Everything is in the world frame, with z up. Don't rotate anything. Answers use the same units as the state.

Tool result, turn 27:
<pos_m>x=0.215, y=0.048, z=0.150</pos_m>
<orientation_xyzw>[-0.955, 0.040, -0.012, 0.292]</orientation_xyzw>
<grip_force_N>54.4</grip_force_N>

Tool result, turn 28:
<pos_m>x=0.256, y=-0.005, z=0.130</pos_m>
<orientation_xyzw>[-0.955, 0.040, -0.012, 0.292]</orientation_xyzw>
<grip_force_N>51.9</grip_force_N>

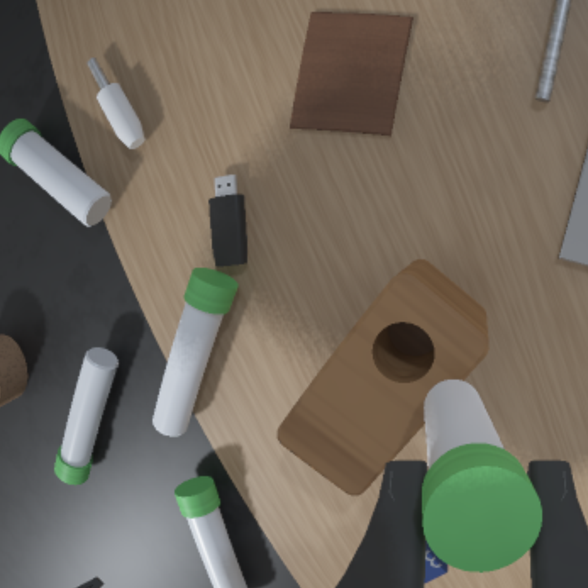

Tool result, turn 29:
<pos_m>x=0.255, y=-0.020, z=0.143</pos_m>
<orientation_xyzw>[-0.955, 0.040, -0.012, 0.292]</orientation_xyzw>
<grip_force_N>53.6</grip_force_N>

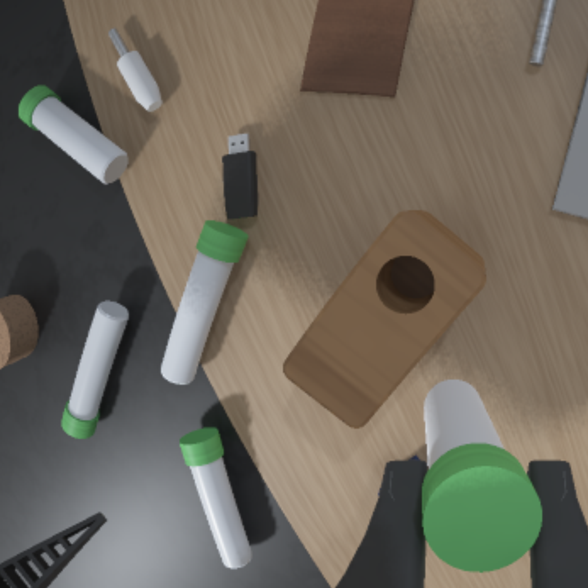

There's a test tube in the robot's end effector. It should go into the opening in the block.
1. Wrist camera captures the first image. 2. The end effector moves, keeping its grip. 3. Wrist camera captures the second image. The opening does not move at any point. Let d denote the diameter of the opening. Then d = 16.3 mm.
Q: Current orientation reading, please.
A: [-0.955, 0.040, -0.012, 0.292]
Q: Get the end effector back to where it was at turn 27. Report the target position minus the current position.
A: x=-0.040, y=0.068, z=0.007
